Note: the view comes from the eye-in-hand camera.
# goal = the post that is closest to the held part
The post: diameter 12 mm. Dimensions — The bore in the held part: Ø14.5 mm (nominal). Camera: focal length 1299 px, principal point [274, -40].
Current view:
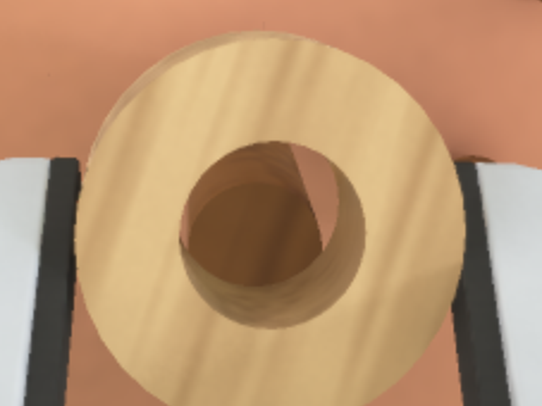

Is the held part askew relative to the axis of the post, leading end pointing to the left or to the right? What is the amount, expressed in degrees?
left, 3 deg
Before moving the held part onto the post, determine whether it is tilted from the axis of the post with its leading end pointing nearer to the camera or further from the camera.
further
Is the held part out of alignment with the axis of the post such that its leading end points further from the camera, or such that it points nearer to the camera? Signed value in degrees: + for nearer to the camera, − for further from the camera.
-5
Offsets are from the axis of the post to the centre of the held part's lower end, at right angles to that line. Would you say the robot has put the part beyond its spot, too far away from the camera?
No
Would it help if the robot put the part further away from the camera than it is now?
Yes
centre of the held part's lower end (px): [256, 203]
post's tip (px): [255, 248]
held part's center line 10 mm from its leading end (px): [268, 226]
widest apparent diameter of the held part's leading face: 349 px
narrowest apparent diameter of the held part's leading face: 340 px
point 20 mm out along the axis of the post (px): [270, 334]
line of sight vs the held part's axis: 12 deg
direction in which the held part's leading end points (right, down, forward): [-0.11, 0.00, 0.99]
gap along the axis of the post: 1.7 mm
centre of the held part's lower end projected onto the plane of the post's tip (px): [255, 198]
